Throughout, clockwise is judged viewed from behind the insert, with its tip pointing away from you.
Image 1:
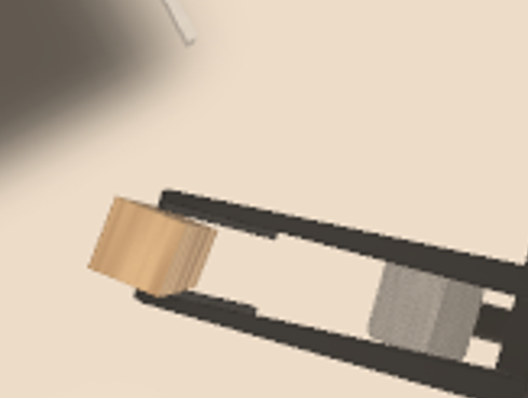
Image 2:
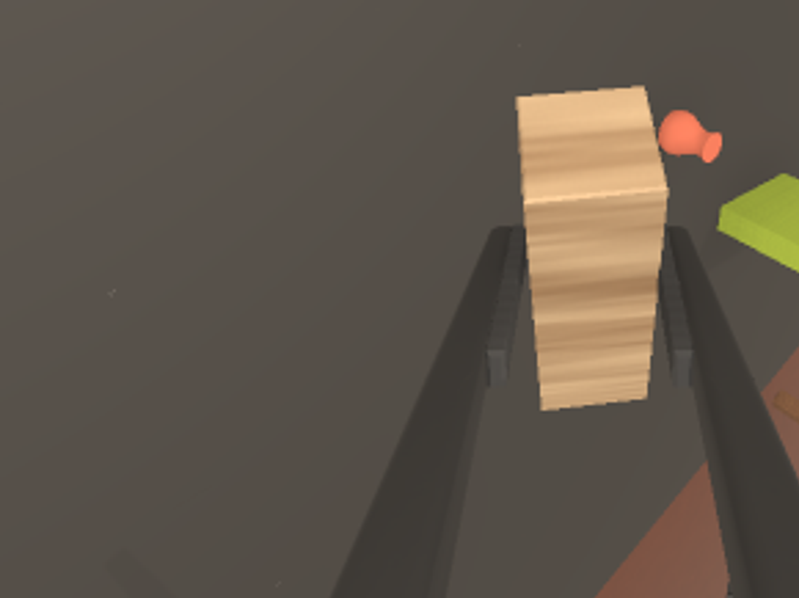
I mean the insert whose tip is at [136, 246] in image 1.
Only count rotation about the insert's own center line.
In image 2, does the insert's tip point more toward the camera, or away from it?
Away
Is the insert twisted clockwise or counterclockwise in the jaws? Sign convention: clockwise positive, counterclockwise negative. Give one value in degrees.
-7
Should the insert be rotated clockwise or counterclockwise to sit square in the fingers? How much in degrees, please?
Clockwise, 7 degrees
